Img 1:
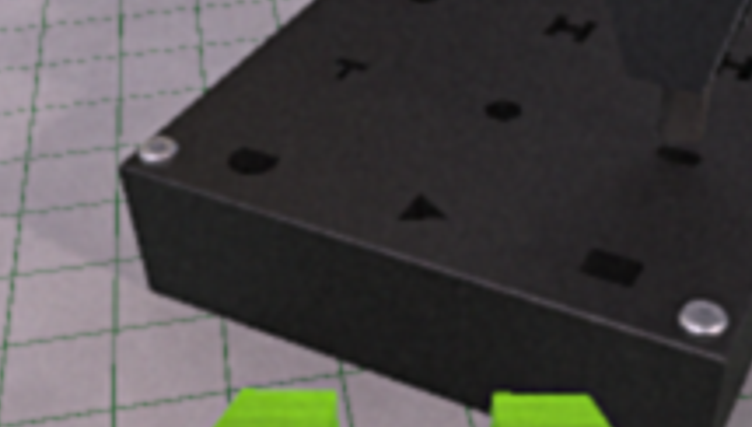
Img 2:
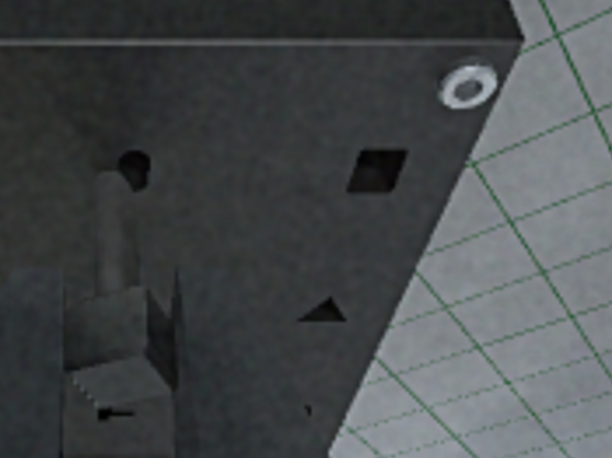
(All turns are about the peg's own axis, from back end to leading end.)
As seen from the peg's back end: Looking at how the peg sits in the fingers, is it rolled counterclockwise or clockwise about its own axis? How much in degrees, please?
25 deg counterclockwise

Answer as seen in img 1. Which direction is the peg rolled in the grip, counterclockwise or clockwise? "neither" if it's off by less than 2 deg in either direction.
Counterclockwise

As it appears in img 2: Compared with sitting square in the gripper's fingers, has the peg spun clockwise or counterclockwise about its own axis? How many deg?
25 deg counterclockwise
